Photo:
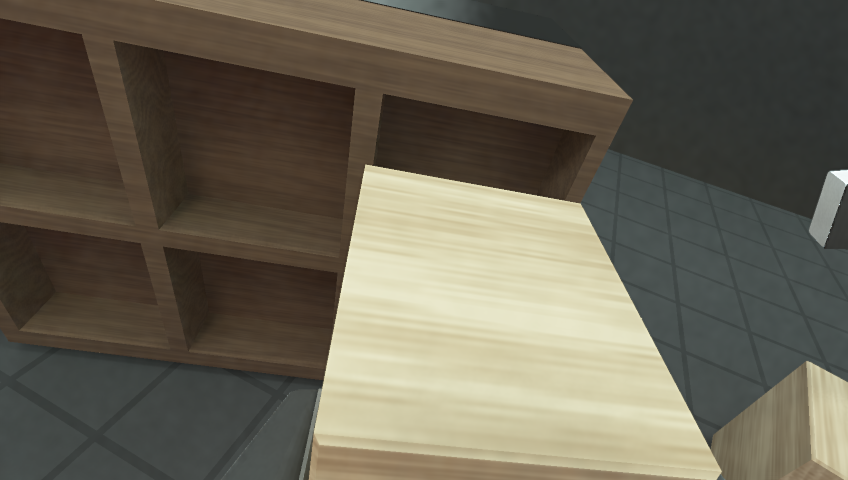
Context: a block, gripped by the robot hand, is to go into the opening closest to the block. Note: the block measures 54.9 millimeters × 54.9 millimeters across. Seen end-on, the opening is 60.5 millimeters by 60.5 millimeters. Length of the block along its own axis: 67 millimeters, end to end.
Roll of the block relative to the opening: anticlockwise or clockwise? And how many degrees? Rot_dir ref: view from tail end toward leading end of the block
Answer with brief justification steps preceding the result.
Across its leading end, its midline runs from x=356, y=249 to x=536, y=277
Matched to the opening, that would run from x=356, y=250 to x=536, y=275
So it's rolled about 1° clockwise
So: 1° clockwise
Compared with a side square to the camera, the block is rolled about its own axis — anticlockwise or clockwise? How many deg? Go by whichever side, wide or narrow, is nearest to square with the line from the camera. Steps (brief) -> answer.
Across its leading end, its midline runs from x=356, y=249 to x=536, y=277
Square to the camera, that would run from x=357, y=271 to x=542, y=255
So it's rolled about 18° clockwise
So: 18° clockwise
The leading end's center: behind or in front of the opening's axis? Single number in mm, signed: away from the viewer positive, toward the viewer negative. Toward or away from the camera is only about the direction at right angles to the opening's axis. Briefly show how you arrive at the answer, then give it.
Leading end at x=448, y=263, opening at x=464, y=205
Gap along the axis ≈ 21.5 mm
Pushed straight in, it lands at x=446, y=219
Its miss has a component of 12.8 px away from the viewer
Scale that way ≈ 2.55 px/mm
Offset = 12.8 / 2.55 = 5.0 mm
So: 5.0
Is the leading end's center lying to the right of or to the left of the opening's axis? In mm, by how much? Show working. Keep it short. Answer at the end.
Leading end at x=448, y=263, opening at x=464, y=205
Gap along the axis ≈ 21.5 mm
Pushed straight in, it lands at x=446, y=219
Its miss has a component of 19.0 px to the left
Scale that way ≈ 3.12 px/mm
Offset = 19.0 / 3.12 = 6.1 mm
So: 6.1 mm left
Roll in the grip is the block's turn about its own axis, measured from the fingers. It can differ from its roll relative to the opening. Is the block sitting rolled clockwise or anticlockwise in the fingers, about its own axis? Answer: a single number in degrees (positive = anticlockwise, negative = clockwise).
-16
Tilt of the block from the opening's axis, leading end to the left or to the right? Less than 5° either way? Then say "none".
none
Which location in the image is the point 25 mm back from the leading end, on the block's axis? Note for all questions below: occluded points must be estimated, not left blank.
x=454, y=333
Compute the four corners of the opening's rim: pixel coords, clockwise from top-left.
x=382, y=93, x=596, y=135, x=523, y=286, x=359, y=260
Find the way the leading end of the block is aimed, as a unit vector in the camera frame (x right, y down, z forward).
[-0.01, -0.63, 0.78]
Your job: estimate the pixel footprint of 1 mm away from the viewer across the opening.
2.6
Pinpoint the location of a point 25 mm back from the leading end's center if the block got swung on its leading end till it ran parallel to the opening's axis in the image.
x=452, y=332
